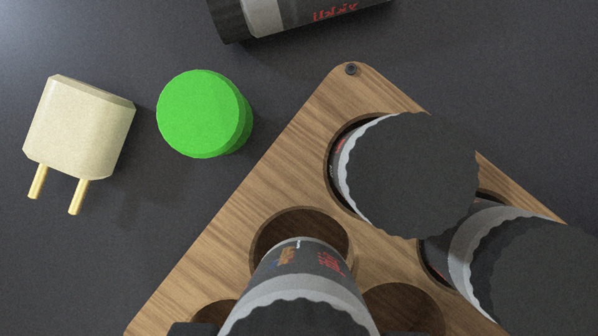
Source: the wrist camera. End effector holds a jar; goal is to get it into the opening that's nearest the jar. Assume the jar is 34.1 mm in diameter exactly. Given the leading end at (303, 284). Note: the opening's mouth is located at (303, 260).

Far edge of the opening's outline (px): (302, 310)
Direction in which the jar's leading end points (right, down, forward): [0.02, 0.04, 1.00]
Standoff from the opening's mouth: 10.2 mm
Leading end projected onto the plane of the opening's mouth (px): (303, 275)

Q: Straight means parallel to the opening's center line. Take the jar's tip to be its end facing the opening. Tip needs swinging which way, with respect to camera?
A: Toward the camera.

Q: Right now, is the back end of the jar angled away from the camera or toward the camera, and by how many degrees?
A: Toward the camera, 4 degrees

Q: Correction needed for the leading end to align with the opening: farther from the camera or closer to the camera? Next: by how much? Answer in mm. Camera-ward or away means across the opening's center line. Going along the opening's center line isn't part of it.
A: Closer, 5.6 mm
